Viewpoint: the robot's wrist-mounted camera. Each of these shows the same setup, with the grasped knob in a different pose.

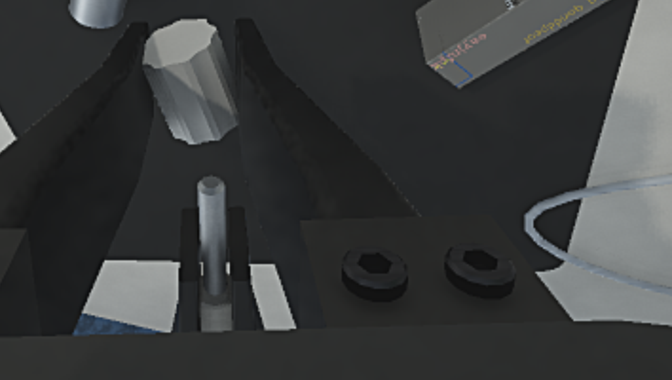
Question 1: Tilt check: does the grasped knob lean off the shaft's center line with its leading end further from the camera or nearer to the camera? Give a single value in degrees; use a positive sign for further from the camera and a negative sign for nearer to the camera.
2
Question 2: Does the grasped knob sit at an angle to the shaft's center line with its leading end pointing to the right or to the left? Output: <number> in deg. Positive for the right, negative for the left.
17
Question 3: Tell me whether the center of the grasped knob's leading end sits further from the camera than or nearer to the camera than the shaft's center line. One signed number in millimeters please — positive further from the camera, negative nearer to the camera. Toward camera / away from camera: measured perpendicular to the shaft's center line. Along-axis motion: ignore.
3.7

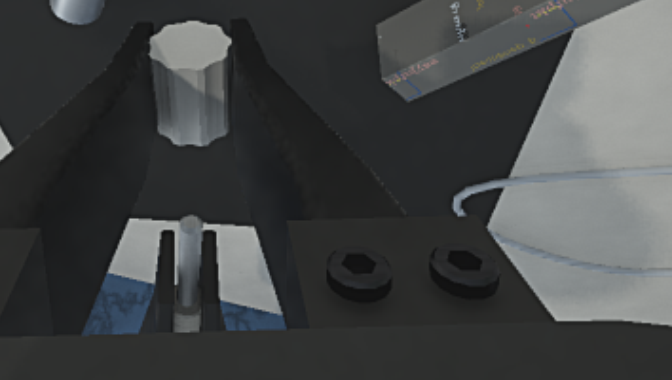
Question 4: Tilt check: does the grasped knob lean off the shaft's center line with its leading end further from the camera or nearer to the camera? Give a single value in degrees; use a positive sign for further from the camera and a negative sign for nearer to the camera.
0
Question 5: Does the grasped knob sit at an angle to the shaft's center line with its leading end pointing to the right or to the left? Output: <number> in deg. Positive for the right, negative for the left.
5
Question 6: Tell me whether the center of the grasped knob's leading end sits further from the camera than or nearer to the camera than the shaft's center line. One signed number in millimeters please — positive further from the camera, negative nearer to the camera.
-1.7
